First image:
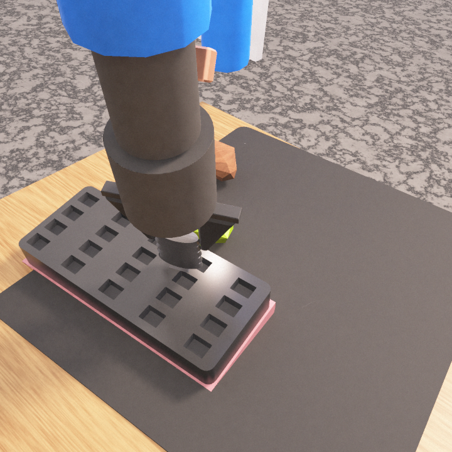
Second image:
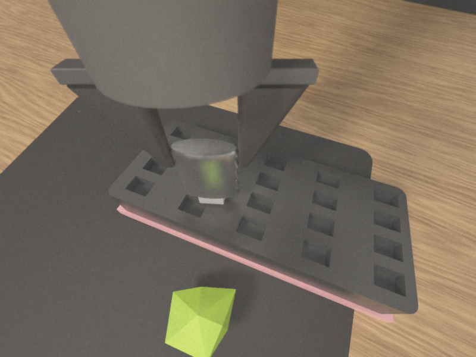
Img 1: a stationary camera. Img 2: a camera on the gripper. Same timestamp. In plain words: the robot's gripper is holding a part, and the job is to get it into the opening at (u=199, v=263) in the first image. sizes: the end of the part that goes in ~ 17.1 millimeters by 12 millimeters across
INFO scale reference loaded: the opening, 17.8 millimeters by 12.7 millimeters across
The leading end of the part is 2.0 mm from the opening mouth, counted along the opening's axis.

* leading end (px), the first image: (181, 264)
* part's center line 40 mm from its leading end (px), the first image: (177, 238)
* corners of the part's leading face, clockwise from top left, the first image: (175, 256), (193, 261), (188, 272), (169, 267)
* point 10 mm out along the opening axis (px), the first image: (198, 255)
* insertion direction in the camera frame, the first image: [0.02, 0.65, 0.76]
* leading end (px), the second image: (213, 197)
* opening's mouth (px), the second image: (193, 205)
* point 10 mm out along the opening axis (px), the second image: (190, 199)
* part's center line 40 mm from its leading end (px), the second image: (205, 157)
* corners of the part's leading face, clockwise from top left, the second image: (203, 189), (225, 191), (223, 204), (200, 203)
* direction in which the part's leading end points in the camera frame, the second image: [0.00, 0.64, 0.77]
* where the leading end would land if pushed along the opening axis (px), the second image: (213, 198)
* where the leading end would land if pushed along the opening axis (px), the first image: (181, 265)

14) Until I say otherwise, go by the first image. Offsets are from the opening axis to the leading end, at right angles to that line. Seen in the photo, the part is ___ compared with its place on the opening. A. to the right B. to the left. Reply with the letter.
B

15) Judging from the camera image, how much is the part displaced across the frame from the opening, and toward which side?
15.2 mm toward the left

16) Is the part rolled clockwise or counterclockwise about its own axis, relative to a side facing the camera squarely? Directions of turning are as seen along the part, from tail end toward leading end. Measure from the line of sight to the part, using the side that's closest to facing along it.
clockwise

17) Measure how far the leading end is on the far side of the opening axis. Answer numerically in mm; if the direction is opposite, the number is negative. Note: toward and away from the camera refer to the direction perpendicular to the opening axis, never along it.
-0.2

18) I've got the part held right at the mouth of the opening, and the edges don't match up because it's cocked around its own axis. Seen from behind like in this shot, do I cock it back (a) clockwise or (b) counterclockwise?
a

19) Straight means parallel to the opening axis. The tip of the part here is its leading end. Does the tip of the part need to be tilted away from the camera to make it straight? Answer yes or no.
no

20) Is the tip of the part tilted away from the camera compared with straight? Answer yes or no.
yes

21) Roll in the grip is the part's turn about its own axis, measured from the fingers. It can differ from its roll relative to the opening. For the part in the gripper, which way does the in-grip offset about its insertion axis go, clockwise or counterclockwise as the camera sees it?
clockwise

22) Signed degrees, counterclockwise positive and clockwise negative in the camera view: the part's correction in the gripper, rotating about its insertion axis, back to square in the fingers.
4°
